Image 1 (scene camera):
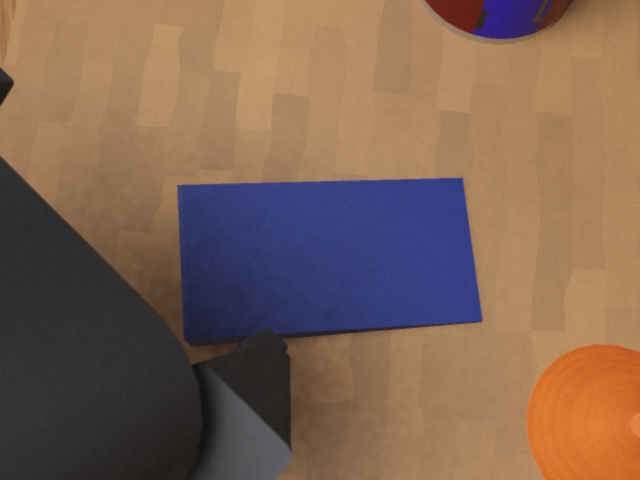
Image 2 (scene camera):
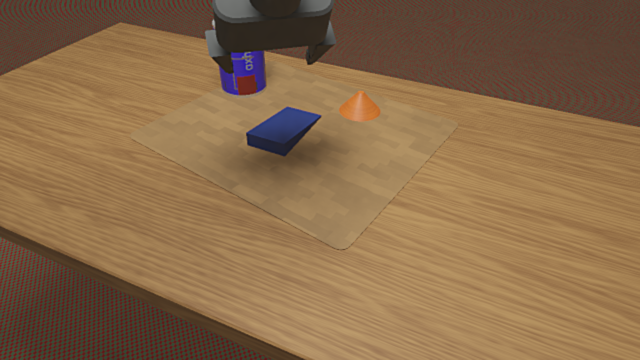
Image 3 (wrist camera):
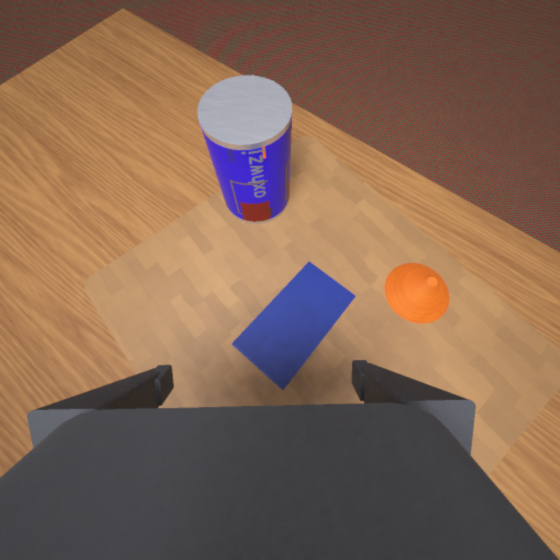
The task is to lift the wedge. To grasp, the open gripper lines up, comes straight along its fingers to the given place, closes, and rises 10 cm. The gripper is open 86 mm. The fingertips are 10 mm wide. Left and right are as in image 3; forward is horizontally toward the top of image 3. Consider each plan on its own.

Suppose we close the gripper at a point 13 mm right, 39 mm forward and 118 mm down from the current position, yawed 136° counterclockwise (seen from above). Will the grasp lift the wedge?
Yes.

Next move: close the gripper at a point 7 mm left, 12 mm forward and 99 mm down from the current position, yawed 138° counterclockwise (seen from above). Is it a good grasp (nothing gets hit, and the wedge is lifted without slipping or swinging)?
No.

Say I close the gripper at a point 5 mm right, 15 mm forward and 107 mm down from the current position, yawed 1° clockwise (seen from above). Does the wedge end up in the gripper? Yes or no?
No

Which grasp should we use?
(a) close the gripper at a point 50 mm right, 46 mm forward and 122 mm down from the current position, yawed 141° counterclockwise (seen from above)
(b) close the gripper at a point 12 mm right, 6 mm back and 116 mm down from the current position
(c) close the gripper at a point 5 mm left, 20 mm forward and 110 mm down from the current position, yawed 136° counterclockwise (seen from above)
(c)

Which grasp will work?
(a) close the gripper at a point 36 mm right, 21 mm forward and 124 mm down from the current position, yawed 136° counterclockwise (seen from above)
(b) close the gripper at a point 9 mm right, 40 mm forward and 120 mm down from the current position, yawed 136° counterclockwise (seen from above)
(b)

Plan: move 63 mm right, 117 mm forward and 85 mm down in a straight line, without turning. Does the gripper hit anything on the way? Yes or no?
No

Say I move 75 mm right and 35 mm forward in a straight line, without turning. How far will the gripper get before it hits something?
All the way

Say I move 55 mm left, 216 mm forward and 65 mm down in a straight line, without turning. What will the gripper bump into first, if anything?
The can
